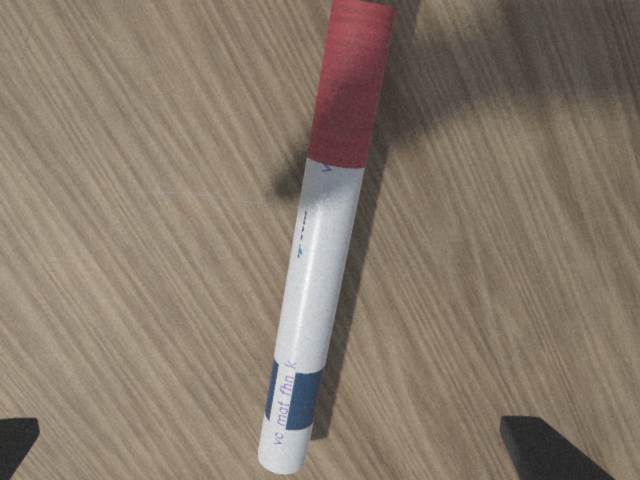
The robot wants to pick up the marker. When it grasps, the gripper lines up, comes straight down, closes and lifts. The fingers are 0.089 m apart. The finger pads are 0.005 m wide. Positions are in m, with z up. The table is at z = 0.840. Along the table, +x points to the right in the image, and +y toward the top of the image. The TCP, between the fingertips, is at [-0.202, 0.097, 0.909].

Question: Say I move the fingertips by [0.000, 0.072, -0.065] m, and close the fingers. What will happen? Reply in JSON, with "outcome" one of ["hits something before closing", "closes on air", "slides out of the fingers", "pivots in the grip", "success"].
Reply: {"outcome": "success"}
